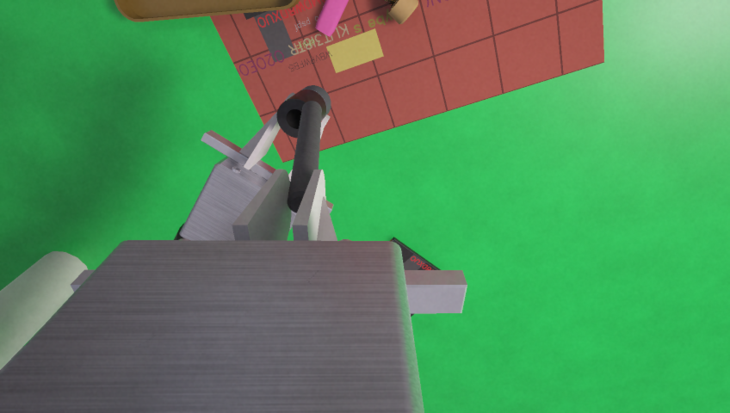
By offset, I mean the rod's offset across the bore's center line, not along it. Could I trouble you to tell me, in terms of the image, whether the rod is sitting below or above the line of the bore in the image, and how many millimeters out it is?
Above, 6.1 mm
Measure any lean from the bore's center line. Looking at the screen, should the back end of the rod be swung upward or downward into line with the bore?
upward
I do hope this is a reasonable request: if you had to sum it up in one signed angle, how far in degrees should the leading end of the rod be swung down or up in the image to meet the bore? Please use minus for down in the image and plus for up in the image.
-9°
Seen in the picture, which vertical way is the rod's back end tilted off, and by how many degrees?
Down, 9°
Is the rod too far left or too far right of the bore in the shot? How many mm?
Right, 9.6 mm
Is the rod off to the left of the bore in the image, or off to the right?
It's off to the right.
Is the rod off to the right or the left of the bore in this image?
The right
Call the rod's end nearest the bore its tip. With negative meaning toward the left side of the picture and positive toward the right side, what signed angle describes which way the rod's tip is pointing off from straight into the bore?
-12°
